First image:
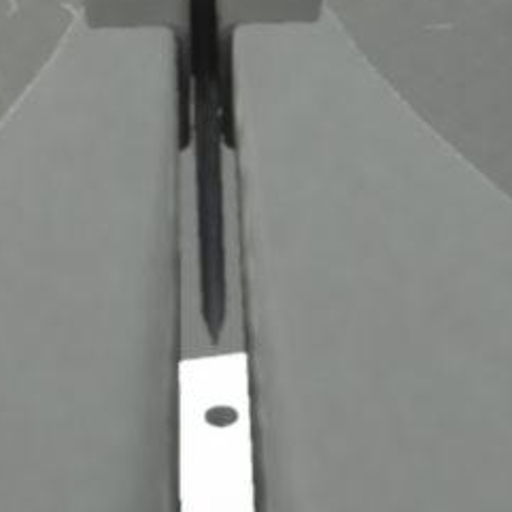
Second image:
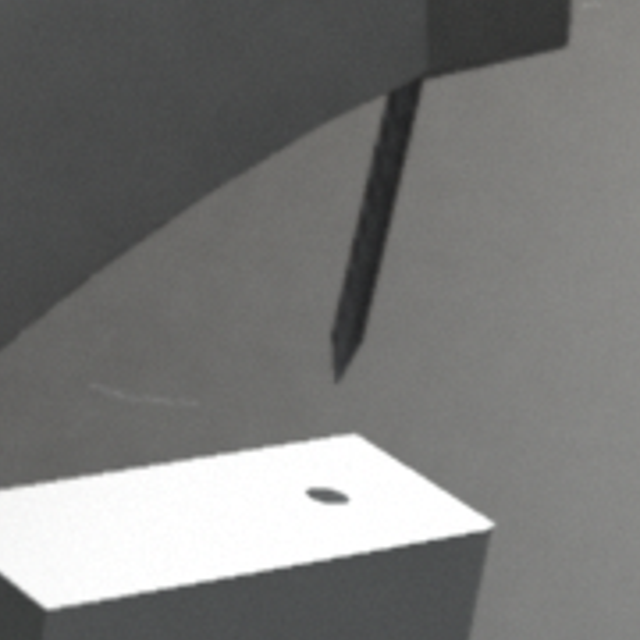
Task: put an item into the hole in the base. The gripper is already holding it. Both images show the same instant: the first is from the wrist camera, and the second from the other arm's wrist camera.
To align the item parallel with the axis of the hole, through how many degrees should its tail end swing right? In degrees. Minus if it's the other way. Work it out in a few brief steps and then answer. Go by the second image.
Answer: Tip at (336, 383)
20 mm back along its center line: (395, 131)
If it were straight, that would be at (384, 131)
The difference has a component of 10.5 px right
At about 13.7 px/mm, that's 10.5 / 13.7 = 0.8 mm
Its tail end leans asin(0.8 / 20) = 2° that way, so its tip points left
So: -2
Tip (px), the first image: (215, 345)
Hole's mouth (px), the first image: (221, 415)
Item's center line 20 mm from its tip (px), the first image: (208, 159)
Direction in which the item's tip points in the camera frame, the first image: [0.03, 0.95, 0.32]
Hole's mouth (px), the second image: (327, 496)
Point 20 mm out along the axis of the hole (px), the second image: (375, 249)
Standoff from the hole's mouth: 9.1 mm
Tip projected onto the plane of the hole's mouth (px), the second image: (315, 494)
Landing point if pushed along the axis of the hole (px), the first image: (217, 421)

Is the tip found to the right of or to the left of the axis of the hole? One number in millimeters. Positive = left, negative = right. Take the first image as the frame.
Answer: 0.4

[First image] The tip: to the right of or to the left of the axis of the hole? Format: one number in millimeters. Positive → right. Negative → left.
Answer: -0.4

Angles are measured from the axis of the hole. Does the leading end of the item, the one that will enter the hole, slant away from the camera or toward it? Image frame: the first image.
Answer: toward
